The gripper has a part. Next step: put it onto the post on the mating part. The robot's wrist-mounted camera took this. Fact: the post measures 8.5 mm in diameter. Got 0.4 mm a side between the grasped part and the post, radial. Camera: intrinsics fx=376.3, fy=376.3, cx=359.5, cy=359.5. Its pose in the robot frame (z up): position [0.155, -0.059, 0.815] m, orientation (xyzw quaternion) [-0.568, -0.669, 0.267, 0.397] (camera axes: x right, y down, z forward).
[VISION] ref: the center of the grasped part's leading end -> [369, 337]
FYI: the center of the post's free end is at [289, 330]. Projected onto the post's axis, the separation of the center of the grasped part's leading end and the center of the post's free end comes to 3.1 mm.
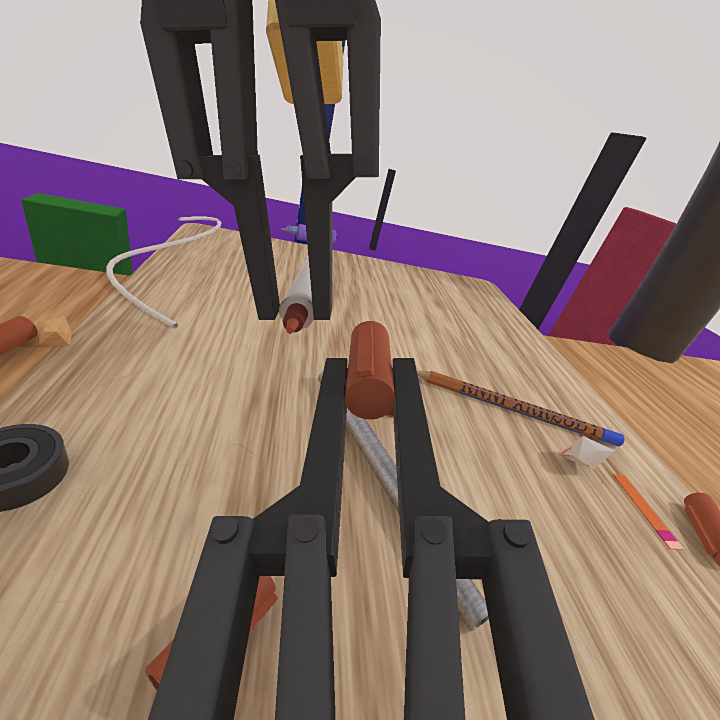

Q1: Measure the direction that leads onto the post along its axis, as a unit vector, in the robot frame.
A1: [-1.00, 0.00, -0.07]

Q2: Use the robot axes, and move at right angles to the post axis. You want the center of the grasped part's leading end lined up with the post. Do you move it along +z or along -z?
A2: -z

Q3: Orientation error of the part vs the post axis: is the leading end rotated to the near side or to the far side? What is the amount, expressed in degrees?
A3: 0°

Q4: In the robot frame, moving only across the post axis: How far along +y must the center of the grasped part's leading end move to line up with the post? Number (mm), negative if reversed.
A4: -28

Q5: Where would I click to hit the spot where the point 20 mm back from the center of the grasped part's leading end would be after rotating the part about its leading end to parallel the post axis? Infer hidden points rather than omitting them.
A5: [369, 366]

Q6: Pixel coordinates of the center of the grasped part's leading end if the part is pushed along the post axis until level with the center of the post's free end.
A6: [369, 334]
